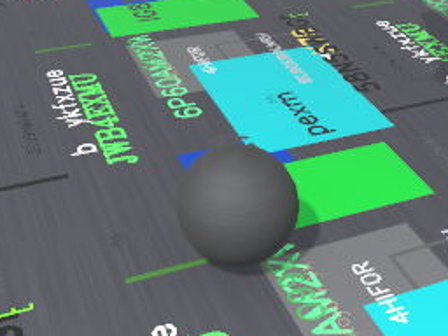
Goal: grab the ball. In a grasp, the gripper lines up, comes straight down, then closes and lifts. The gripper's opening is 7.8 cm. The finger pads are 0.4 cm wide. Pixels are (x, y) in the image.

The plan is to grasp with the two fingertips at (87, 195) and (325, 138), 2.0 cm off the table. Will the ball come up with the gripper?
No.
